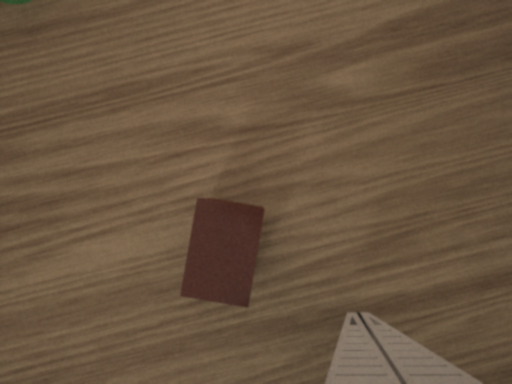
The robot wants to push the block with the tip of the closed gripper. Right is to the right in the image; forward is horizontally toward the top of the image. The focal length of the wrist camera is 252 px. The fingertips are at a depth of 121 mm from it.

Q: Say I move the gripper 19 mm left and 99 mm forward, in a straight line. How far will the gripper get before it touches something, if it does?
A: All the way

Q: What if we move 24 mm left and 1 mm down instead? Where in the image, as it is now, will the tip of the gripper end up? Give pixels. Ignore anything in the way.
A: (306, 318)

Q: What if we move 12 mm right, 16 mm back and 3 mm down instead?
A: (379, 349)

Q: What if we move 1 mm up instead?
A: (357, 319)

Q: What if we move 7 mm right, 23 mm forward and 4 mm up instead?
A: (374, 273)

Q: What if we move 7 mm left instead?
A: (341, 318)

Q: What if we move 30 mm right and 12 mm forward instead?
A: (419, 292)
